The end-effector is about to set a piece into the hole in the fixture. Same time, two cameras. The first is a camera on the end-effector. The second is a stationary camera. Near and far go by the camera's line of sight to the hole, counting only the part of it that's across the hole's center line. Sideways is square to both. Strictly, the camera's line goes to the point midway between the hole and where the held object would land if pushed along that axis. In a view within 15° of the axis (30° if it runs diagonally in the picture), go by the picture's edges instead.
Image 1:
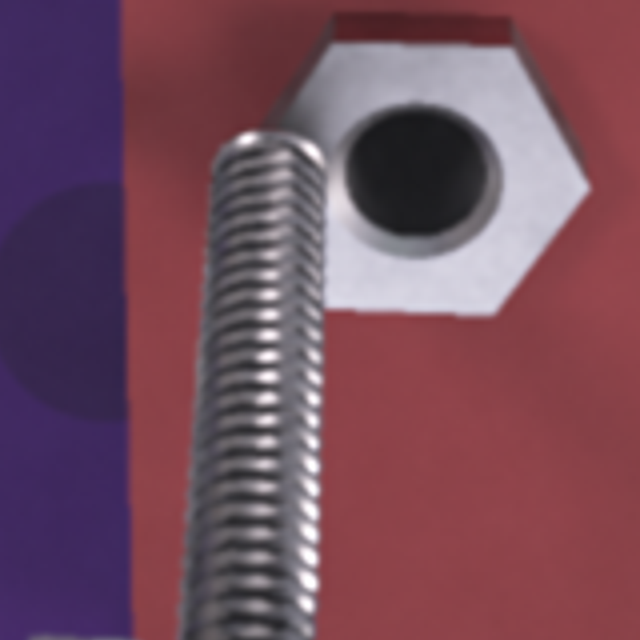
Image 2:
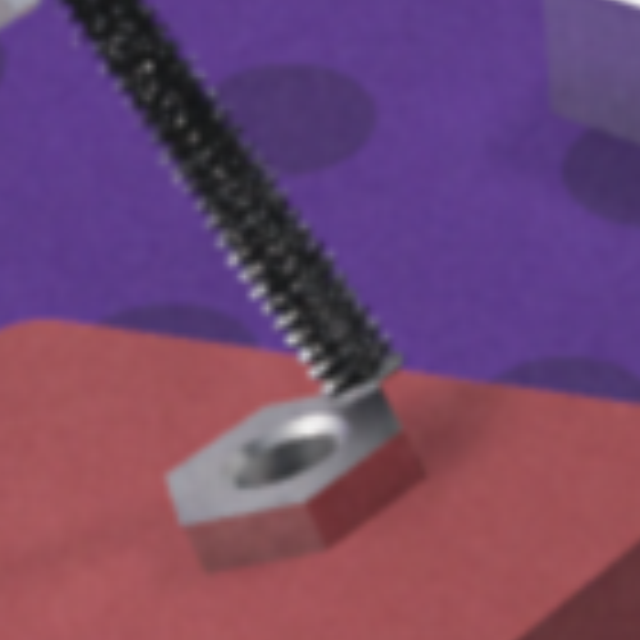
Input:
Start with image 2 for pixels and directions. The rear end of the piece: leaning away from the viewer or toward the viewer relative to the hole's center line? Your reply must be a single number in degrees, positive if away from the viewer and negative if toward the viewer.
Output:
13

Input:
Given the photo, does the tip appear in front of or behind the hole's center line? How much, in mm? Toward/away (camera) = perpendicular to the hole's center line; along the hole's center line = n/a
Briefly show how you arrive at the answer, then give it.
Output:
Image 2: tip at [369, 384], hole at [283, 452]
Image 1: tip at [269, 169], hole at [415, 182]
Let g be the gap along the axis, d the offset away from image 2's camera, and s the offset to the right in image 2
s ≈ 6.8 mm
In image 2 it looks 1.9 mm out along the axis: 0.92 g + 0.39 d - 0.01 s = 1.9
In image 1 it looks -0.6 mm out along the axis: 0.46 g + 0.76 d - 0.46 s = -0.6
Solving: g = 1.0 mm, d = 2.7 mm
Answer: behind, 2.7 mm

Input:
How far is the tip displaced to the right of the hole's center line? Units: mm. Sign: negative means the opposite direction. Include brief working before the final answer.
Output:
Tip at [369, 384], hole at [283, 452]
Gap along the axis ≈ 0.9 mm
Pushed straight in, it lands at [374, 395]
Its miss has a component of 106.5 px to the right
Scale that way ≈ 15.61 px/mm
Offset = 106.5 / 15.61 = 6.8 mm
Answer: 6.8

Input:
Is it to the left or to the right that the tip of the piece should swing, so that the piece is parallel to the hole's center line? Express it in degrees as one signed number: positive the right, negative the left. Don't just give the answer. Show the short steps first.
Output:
Tip at [369, 384]
20 mm back along its center line: [193, 131]
If it were straight, that would be at [245, 120]
The difference has a component of 51.4 px to the left
At about 16.07 px/mm, that's 51.4 / 16.07 = 3.2 mm
Its rear end leans asin(3.2 / 20) = 9° that way, so its tip points to the right
Answer: -9
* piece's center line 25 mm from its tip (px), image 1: [250, 561]
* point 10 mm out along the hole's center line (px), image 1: [413, 279]
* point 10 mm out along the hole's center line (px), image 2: [220, 322]
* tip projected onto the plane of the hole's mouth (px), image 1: [270, 161]

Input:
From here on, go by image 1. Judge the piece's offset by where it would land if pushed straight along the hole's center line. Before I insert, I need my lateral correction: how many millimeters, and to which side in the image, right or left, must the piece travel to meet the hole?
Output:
7.3 mm, right
